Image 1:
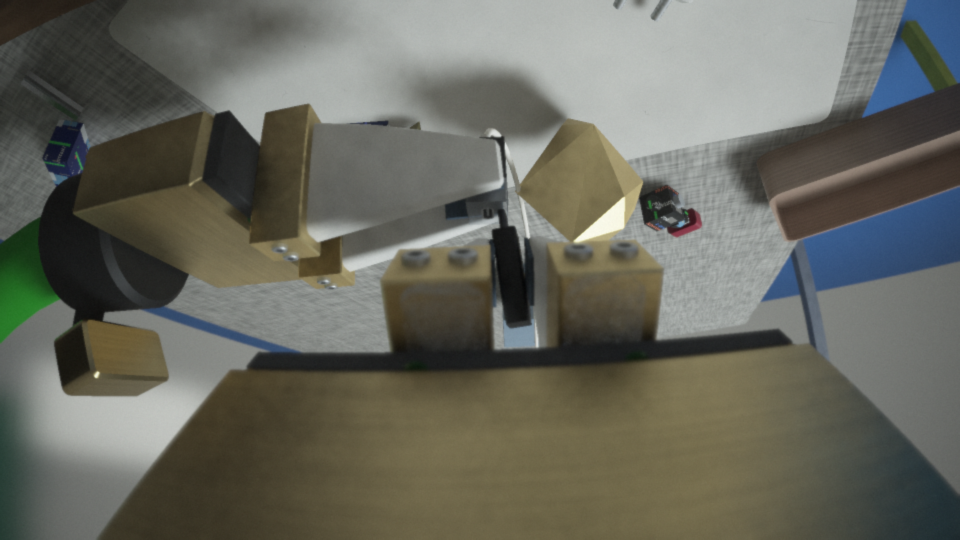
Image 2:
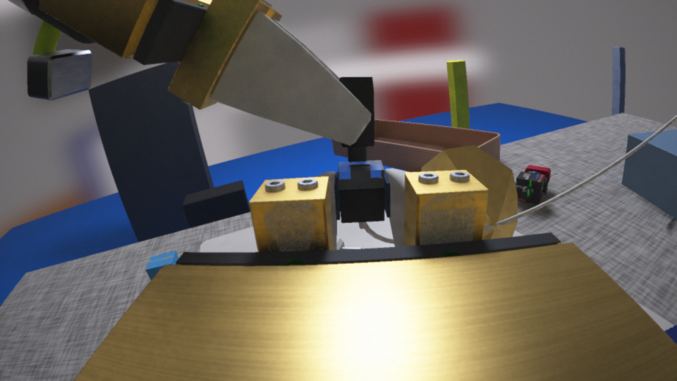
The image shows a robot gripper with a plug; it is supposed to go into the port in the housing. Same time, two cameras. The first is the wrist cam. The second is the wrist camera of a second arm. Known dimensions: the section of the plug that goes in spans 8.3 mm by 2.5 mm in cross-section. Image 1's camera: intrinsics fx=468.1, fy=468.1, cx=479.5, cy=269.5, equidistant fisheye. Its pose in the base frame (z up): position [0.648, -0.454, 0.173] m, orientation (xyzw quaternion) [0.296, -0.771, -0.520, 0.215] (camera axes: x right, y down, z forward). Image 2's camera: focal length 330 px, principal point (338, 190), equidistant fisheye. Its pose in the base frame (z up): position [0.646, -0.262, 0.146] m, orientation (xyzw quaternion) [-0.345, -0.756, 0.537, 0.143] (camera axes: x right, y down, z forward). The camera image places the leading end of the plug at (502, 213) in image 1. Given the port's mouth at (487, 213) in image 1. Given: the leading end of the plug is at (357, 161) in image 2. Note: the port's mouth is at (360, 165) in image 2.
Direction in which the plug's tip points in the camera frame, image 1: [-0.13, -0.96, 0.25]
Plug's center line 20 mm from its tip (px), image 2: (356, 115)
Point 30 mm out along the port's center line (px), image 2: (356, 95)
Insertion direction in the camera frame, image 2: [0.06, 0.92, 0.39]
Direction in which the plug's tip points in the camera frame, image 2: [0.03, 0.96, 0.29]
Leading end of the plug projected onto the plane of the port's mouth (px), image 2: (357, 162)
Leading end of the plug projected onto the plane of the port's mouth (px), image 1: (502, 211)
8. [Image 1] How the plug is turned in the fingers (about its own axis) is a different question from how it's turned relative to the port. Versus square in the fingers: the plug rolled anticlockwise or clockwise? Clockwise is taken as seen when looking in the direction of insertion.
Anticlockwise
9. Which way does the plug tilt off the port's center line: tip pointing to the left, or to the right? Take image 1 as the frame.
Left
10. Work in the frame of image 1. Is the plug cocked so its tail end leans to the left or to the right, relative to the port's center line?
Right
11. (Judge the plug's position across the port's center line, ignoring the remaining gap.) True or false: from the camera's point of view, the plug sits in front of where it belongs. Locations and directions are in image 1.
True
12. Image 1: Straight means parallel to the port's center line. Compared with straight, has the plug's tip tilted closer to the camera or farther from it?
Closer to the camera.
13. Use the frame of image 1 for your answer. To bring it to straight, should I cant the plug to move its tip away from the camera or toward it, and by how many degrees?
Tip away from the camera, 2°
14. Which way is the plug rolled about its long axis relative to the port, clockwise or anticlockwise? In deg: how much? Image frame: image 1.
7 deg anticlockwise
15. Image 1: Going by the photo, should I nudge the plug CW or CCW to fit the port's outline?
Nudge it 7° CW.
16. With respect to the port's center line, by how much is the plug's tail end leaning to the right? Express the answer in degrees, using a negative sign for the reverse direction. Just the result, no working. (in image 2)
2
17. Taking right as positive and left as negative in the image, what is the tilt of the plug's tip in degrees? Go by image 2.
-2°
